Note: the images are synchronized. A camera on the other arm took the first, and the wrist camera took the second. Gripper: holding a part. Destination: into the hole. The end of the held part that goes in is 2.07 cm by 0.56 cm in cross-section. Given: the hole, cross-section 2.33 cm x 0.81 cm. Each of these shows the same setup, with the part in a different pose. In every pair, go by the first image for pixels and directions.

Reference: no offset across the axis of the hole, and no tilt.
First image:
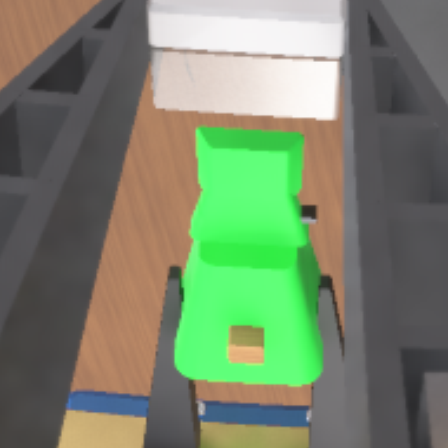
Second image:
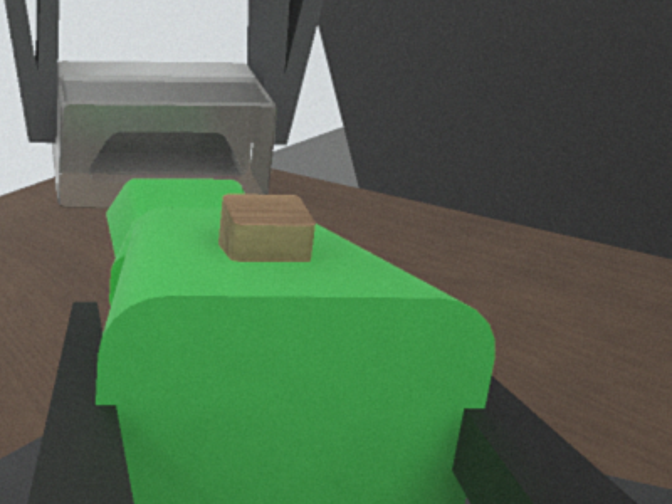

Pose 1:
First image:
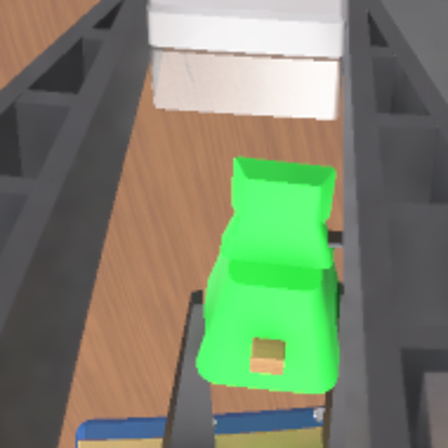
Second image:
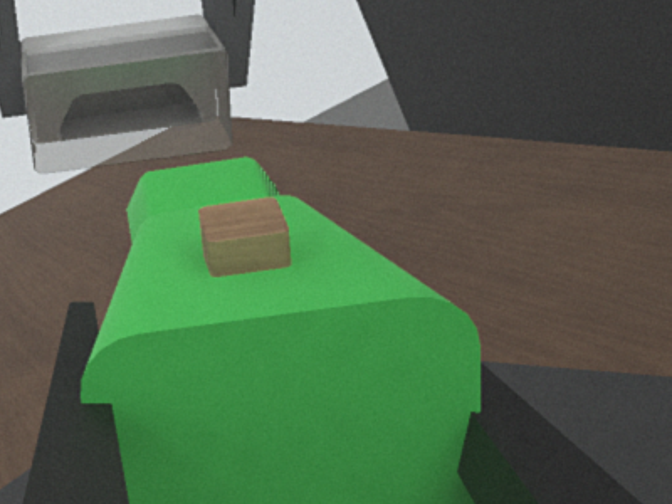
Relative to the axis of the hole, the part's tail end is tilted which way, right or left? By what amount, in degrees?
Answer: Left, 2°

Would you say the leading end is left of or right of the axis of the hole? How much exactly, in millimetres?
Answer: Right, 6.9 mm

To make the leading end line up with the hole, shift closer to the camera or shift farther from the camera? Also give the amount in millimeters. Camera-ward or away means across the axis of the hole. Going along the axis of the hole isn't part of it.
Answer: Closer, 1.8 mm

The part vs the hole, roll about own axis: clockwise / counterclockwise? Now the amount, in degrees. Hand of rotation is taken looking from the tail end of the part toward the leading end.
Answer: Counterclockwise, 2°

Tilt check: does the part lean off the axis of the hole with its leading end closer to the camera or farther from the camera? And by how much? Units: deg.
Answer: Closer, 3°

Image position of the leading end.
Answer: [284, 172]

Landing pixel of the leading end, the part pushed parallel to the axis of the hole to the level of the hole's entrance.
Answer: [287, 74]

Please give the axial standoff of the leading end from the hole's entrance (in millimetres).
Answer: 27.7 mm
